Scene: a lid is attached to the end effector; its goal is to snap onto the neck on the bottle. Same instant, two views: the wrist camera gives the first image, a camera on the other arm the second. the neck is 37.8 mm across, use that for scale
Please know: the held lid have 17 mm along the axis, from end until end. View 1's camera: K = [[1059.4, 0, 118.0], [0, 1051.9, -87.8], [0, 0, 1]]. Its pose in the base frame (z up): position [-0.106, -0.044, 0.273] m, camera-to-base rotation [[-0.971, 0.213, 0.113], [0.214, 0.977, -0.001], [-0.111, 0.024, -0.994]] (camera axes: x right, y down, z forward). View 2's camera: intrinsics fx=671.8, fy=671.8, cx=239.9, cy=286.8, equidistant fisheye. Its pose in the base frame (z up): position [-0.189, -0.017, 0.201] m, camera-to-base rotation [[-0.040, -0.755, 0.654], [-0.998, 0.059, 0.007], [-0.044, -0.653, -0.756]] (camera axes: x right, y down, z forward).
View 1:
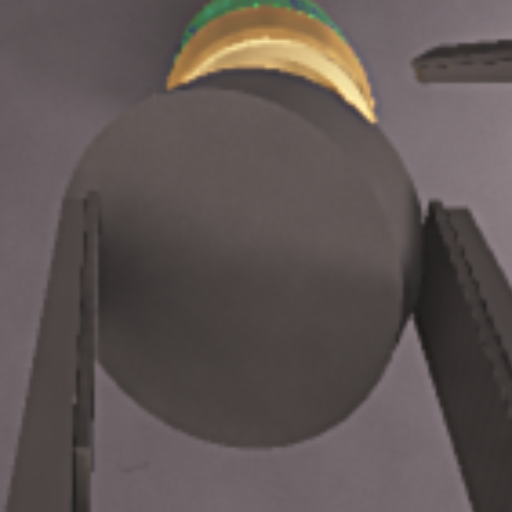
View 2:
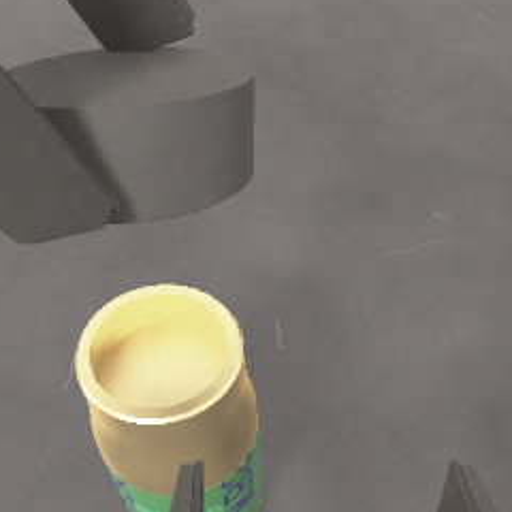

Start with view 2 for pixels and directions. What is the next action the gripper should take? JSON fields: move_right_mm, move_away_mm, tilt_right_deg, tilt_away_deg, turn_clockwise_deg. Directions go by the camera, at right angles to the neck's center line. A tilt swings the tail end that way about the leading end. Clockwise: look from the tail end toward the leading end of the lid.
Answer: {"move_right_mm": -1.4, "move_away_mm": -2.7, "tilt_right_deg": -8, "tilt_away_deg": -17, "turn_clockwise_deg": 0}
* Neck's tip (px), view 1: (271, 143)
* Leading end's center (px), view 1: (260, 225)
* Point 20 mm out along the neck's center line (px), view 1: (275, 173)
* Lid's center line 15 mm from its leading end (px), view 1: (224, 261)
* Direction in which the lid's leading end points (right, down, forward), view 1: [0.42, -0.02, 0.91]
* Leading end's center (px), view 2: (126, 169)
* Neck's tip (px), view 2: (157, 347)
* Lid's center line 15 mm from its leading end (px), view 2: (121, 84)
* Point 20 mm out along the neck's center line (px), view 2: (143, 287)
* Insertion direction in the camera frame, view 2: [0.04, 0.65, 0.76]
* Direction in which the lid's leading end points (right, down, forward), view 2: [-0.01, 0.86, 0.52]
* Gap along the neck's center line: 47.4 mm
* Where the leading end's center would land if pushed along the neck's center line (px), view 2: (161, 336)
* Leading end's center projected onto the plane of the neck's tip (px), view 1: (254, 142)
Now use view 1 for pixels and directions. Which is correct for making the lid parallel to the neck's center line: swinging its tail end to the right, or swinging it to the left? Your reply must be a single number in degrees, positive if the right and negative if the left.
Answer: +18
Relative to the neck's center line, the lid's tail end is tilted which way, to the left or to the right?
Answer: Left
